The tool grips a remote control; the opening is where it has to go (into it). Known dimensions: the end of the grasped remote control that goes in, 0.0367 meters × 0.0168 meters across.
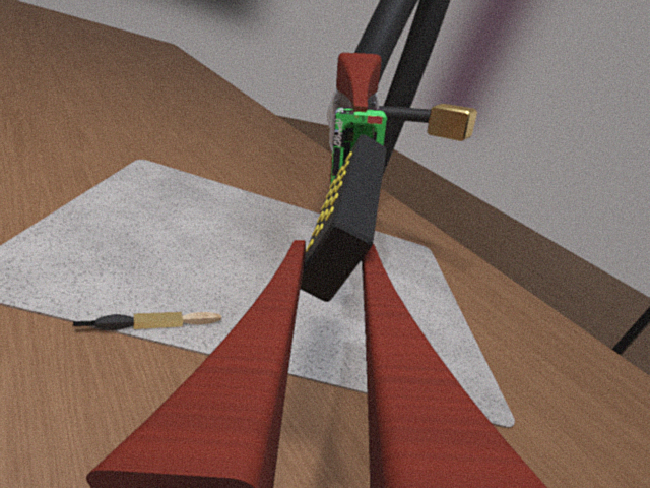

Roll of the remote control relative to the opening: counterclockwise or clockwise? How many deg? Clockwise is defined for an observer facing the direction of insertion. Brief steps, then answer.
Across its leading end, its midline runs from (347, 160) to (368, 172)
Matched to the opening, that would run from (345, 165) to (370, 168)
So it's rolled about 25° clockwise
=> clockwise, 25°

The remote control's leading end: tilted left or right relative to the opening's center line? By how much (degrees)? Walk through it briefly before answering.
Leading end at (358, 166)
50 mm back along its center line: (346, 208)
If it were straight, that would be at (361, 198)
The difference has a component of 14.1 px left
At about 2.16 px/mm, that's 14.1 / 2.16 = 6.5 mm
Its tail end leans asin(6.5 / 50) = 7° that way, so its leading end points right
=> right, 7°

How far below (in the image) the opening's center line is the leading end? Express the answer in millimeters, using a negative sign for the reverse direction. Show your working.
Leading end at (358, 166), opening at (357, 156)
Gap along the axis ≈ 30.6 mm
Pushed straight in, it lands at (356, 152)
Its miss has a component of 3.1 px up in the image
Scale that way ≈ 1.54 px/mm
Offset = 3.1 / 1.54 = 2.0 mm
=> -2.0

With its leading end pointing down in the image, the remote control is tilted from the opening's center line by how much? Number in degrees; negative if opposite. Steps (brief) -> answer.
Leading end at (358, 166)
50 mm back along its center line: (346, 208)
If it were straight, that would be at (361, 198)
The difference has a component of 11.5 px down in the image
At about 2.01 px/mm, that's 11.5 / 2.01 = 5.7 mm
Its tail end leans asin(5.7 / 50) = 7° that way, so its leading end points up in the image
=> -7

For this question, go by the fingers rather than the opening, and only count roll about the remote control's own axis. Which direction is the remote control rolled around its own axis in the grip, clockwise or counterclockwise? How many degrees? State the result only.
clockwise, 26°

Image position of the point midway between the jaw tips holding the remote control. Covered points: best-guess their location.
(333, 248)

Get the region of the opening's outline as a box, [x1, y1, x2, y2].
[340, 124, 375, 185]

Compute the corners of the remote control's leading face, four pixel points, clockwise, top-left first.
(362, 135), (384, 148), (354, 195), (333, 183)

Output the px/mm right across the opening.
1.6

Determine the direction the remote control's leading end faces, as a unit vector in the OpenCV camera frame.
[0.18, -0.55, 0.81]

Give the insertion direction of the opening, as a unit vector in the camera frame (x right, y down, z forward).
[0.05, -0.46, 0.88]
